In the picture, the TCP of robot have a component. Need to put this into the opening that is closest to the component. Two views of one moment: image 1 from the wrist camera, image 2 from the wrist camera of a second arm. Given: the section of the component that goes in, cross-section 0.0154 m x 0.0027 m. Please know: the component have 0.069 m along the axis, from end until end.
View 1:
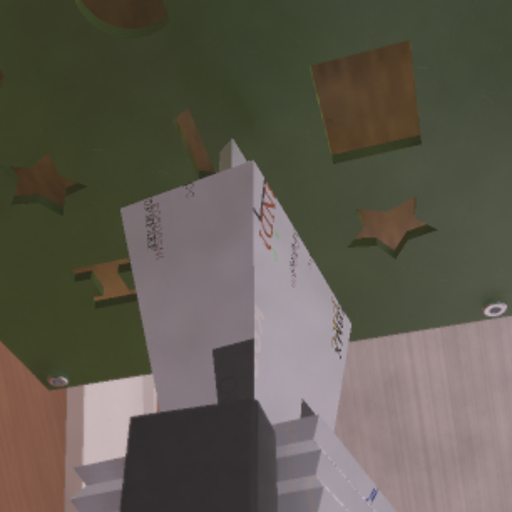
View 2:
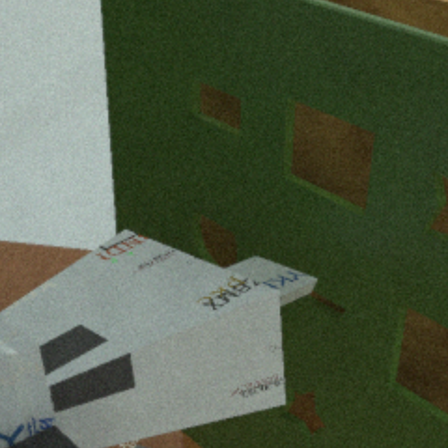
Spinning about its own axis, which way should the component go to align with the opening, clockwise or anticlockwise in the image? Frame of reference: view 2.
It should go clockwise.

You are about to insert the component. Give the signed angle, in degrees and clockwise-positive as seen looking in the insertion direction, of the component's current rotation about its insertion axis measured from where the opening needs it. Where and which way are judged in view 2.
-8.9°

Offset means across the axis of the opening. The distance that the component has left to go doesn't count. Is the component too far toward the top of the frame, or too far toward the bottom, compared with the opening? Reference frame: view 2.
Too far toward the top

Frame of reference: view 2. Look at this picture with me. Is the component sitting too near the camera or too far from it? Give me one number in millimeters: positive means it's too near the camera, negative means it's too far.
+5.6 mm

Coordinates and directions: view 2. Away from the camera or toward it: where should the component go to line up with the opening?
Away from it
